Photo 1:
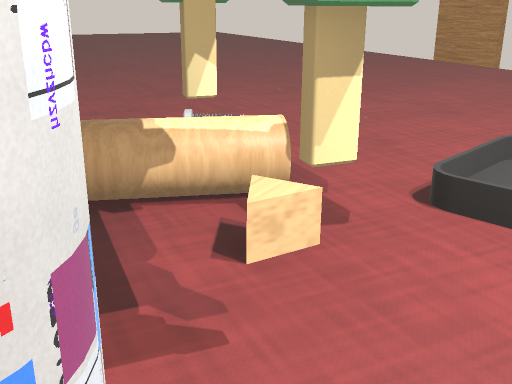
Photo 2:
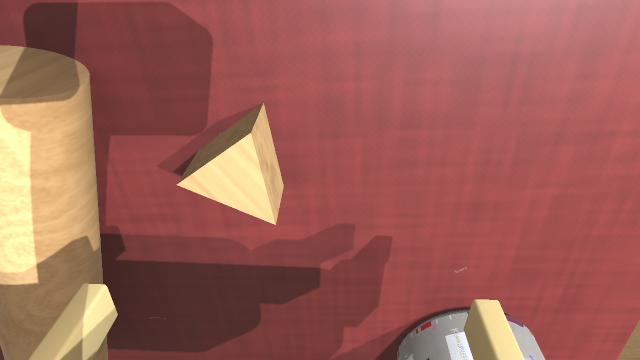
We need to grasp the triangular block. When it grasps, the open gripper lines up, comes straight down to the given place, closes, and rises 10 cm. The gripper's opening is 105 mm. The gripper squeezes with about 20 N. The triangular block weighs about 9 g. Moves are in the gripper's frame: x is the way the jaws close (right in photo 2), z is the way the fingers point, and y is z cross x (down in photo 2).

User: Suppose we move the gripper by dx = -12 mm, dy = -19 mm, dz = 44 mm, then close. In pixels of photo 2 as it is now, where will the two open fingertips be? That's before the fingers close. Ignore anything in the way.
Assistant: (125, 167) and (411, 177)

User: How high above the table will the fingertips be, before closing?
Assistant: 16 mm

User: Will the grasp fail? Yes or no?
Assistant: No
